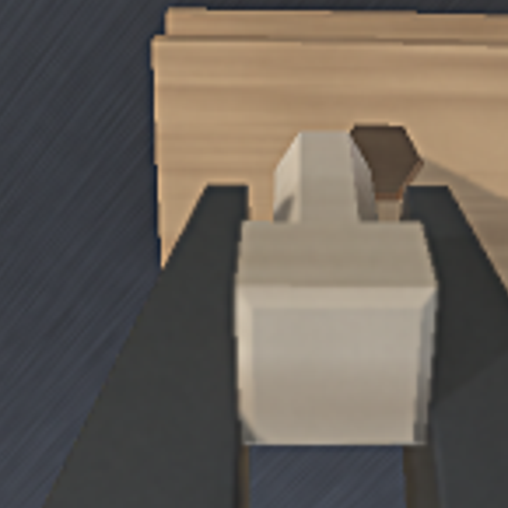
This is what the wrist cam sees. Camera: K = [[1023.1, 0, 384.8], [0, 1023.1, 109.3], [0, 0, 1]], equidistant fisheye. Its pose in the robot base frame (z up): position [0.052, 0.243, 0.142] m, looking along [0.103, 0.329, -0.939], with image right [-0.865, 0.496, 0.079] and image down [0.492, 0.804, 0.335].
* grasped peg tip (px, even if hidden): (323, 167)
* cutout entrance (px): (377, 163)
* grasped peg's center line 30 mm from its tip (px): (332, 333)
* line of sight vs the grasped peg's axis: 23 deg
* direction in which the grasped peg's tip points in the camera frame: [-0.08, -0.33, 0.94]
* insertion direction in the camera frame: [-0.08, -0.34, 0.94]
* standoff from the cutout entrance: 4 mm
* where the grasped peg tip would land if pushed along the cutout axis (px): (322, 152)
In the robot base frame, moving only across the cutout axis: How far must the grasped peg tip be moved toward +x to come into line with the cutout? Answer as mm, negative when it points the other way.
-4
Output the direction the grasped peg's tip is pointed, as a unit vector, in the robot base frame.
[0.00, 0.00, -1.00]
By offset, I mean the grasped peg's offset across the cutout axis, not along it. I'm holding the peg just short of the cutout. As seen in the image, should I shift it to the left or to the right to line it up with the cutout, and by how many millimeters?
To the right, 5 mm
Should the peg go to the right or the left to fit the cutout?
It should go to the right.
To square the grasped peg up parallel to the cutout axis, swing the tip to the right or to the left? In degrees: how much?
0 deg
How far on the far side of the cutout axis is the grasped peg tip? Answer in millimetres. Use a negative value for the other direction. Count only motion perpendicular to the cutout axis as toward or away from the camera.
-2
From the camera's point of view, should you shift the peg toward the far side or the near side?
The far side
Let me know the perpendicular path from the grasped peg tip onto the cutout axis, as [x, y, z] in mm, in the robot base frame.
[-4.1, 3.9, 0.0]
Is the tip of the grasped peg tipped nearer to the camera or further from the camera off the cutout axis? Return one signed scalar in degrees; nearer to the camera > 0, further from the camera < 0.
0
